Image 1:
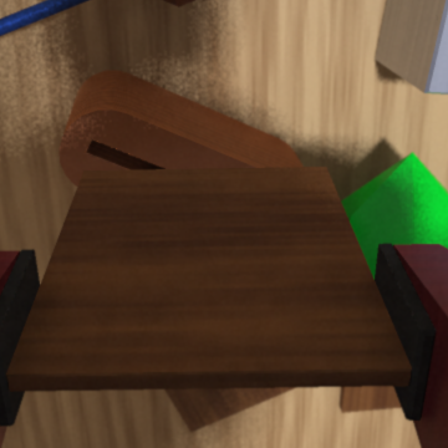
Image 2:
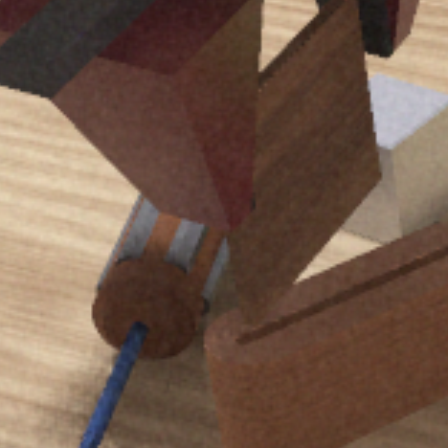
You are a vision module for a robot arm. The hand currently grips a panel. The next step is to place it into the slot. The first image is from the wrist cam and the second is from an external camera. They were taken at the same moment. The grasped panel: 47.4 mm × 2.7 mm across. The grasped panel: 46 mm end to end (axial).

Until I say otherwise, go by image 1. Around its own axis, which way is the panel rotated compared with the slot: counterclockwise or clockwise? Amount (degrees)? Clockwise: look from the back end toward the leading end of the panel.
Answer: Counterclockwise, 27.8 degrees

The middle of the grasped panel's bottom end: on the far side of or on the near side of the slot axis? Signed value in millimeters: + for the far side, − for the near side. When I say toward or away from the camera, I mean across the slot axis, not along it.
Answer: -6.8

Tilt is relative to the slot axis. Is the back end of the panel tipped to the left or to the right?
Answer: left

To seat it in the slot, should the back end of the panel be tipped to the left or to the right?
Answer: right

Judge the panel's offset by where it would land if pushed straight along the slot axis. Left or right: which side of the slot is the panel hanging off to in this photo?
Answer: right

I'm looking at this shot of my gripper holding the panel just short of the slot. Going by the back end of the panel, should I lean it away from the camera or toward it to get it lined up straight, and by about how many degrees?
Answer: Toward the camera, 1.9°

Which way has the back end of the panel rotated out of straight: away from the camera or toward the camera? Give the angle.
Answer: Away from the camera, 1.9°

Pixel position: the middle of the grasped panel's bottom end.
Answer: [204, 174]

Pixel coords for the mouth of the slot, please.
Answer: [193, 187]

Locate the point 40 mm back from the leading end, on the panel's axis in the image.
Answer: [207, 337]

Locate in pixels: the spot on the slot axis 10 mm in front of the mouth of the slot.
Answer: [198, 213]

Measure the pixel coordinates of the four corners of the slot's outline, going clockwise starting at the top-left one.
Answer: [91, 140], [292, 220], [285, 231], [85, 152]

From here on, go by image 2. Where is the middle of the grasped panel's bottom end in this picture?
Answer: [315, 249]

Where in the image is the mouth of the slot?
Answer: [347, 293]

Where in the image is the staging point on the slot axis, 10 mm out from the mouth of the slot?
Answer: [341, 251]

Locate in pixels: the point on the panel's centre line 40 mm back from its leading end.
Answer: [287, 85]

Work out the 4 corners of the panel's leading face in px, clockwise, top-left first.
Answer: [369, 175], [382, 179], [256, 328], [243, 324]

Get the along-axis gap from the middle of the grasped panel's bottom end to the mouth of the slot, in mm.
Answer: 7.6 mm

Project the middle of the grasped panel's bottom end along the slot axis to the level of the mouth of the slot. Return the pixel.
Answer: [319, 281]

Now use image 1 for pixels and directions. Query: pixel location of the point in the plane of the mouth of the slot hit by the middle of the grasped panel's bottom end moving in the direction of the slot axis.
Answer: [200, 157]

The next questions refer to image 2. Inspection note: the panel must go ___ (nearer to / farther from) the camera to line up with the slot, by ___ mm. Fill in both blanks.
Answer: Nearer to, 5.5 mm

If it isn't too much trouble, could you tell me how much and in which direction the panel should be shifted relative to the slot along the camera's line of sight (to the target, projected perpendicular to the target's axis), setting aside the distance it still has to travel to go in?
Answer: 5.5 mm toward the camera
